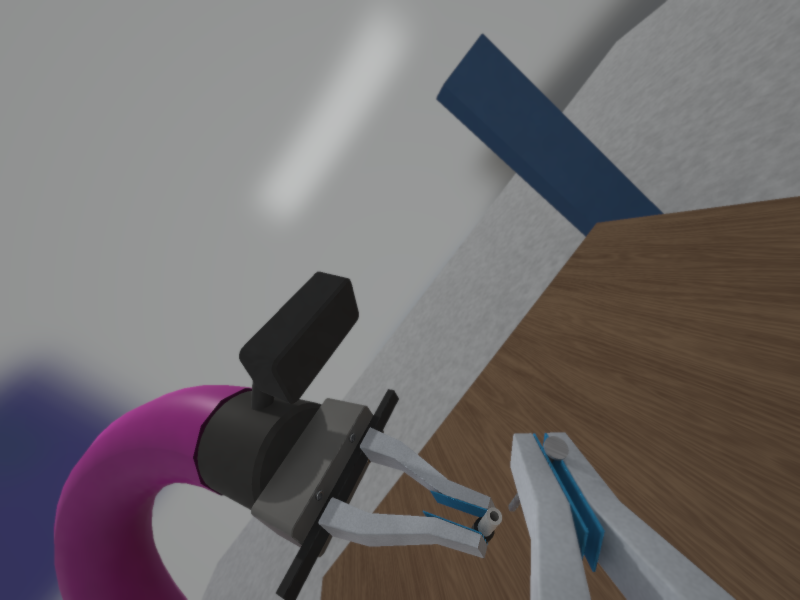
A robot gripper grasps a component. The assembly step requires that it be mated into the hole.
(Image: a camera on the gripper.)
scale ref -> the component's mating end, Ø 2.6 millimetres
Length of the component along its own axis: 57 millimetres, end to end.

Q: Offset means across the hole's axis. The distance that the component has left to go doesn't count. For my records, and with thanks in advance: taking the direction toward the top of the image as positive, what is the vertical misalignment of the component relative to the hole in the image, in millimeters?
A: -2.5 mm
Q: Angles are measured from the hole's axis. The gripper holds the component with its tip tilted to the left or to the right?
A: The tip is tilted to the right.
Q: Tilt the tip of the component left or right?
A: Left
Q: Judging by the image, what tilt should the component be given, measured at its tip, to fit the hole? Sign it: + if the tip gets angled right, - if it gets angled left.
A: -2.1°
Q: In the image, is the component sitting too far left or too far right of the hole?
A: Right
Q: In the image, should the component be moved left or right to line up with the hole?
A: Left
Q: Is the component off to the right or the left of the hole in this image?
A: The right
